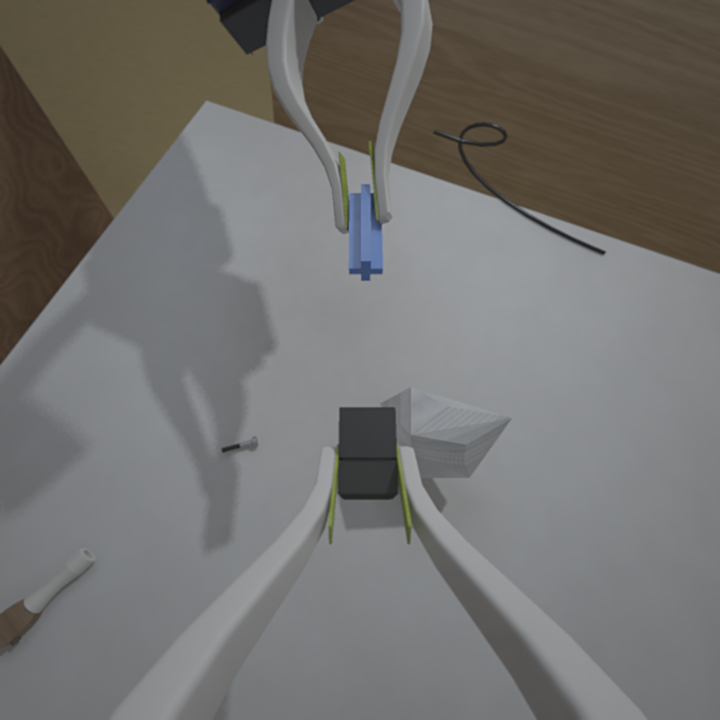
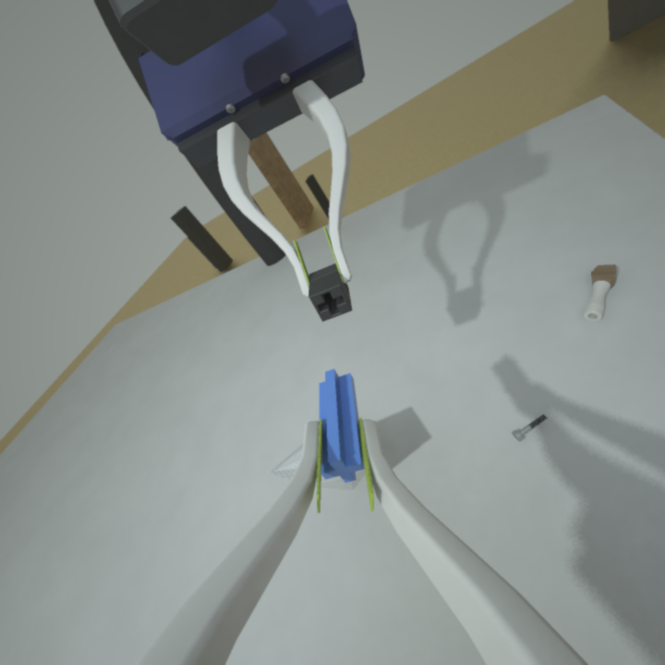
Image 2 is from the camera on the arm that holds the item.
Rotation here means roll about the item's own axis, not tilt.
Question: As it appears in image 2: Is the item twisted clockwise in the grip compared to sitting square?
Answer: No

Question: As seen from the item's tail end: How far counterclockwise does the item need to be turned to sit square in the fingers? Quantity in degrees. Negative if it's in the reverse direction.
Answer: -22

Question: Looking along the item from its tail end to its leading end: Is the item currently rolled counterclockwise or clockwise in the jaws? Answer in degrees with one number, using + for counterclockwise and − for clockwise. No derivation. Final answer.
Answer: 22

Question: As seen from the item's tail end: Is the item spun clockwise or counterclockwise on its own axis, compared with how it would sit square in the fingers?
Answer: Counterclockwise
